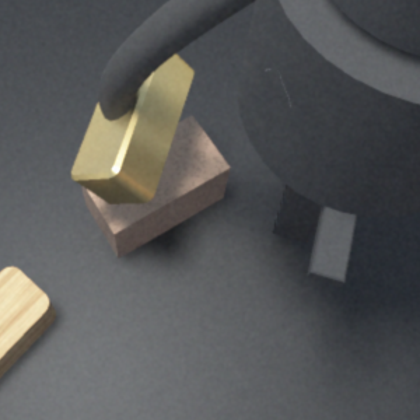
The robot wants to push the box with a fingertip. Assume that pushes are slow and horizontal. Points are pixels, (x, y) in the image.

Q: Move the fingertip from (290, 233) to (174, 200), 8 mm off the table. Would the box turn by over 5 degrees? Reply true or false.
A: true
